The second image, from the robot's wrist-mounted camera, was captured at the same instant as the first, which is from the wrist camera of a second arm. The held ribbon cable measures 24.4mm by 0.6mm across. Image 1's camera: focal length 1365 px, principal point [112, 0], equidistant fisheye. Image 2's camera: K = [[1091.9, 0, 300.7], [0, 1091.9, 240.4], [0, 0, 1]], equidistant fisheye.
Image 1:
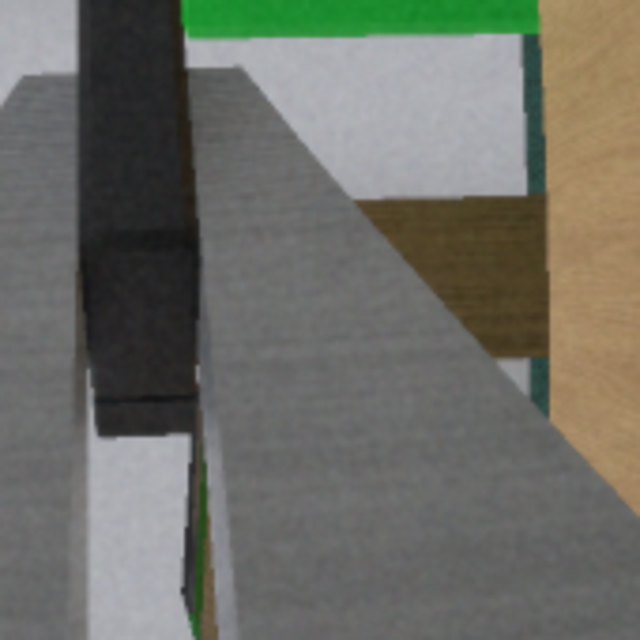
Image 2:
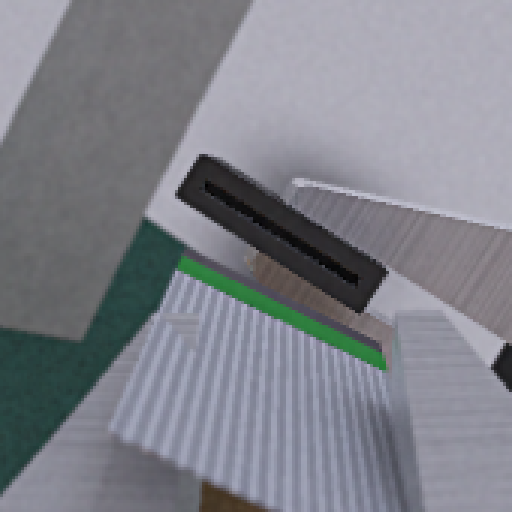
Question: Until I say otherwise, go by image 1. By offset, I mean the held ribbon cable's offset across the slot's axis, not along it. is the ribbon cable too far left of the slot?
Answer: no

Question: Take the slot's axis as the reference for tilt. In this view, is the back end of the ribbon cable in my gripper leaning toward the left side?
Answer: No

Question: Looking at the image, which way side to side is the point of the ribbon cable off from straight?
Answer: Left

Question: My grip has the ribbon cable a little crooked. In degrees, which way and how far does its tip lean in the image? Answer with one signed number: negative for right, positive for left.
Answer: 7°

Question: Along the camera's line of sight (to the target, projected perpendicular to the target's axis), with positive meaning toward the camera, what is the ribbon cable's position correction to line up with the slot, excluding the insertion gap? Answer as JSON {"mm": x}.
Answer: {"mm": -4.5}

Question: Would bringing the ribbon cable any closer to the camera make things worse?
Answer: Yes

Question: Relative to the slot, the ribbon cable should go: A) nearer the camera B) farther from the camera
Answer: B

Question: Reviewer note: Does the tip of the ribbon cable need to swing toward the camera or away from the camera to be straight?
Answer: The tip needs to swing 7° toward the camera.

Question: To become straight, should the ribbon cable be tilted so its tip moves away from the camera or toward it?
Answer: It should be tilted so its tip moves toward the camera.
